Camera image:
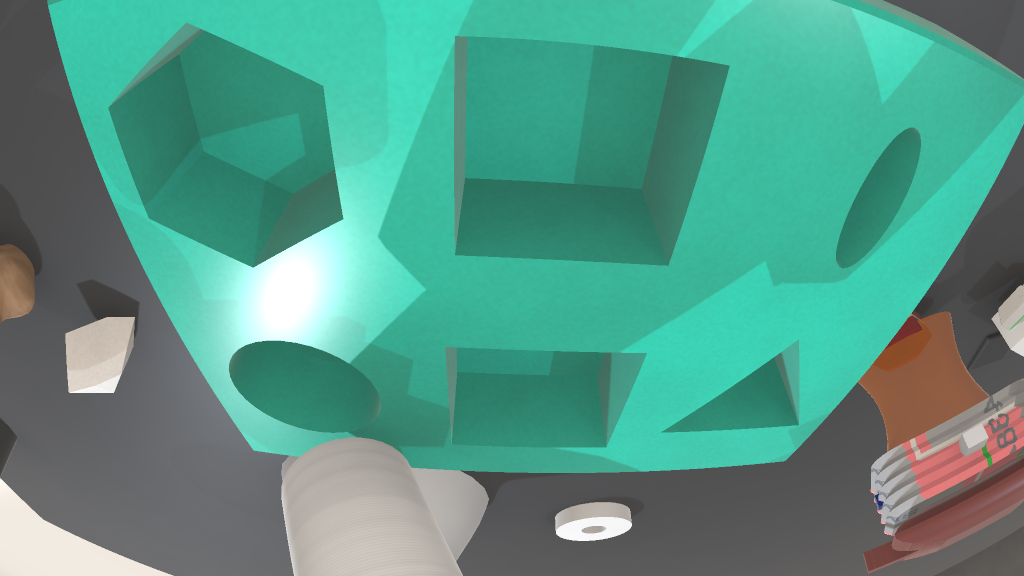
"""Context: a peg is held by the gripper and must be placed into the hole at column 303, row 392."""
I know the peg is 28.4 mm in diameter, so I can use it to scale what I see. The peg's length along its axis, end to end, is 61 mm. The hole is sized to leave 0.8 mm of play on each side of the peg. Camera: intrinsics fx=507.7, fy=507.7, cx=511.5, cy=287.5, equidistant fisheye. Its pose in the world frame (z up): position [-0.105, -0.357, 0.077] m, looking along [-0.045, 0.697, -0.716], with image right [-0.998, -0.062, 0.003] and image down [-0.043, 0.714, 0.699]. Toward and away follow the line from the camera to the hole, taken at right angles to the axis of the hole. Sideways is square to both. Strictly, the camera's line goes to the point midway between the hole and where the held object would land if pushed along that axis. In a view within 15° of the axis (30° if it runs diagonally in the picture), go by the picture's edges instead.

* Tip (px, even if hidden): [346, 484]
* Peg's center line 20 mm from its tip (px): [368, 555]
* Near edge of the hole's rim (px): [309, 346]
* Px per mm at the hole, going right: 5.3
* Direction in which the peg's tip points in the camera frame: [-0.43, -0.36, 0.82]
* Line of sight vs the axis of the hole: 60°
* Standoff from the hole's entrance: 8.5 mm
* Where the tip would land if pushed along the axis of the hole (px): [352, 449]
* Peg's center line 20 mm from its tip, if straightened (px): [332, 574]
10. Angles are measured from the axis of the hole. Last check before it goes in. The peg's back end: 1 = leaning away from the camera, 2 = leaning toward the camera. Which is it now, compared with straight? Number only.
2
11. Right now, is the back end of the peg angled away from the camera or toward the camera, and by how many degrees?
Toward the camera, 28 degrees
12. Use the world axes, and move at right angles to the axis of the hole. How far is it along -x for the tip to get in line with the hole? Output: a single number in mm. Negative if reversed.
-5.5
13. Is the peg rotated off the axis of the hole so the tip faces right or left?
Left
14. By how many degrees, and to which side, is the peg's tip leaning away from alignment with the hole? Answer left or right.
16 degrees, left
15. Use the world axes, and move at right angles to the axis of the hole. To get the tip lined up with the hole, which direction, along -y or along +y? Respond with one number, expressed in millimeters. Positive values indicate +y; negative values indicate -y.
-21.9
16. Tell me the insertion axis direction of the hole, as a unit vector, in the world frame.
[0.00, 0.00, -1.00]
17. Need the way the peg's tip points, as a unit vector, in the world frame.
[0.41, 0.34, -0.85]
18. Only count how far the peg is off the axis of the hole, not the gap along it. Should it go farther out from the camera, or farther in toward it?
Farther in toward the camera, 18.8 mm.
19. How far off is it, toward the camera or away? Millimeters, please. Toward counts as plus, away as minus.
-18.8 mm
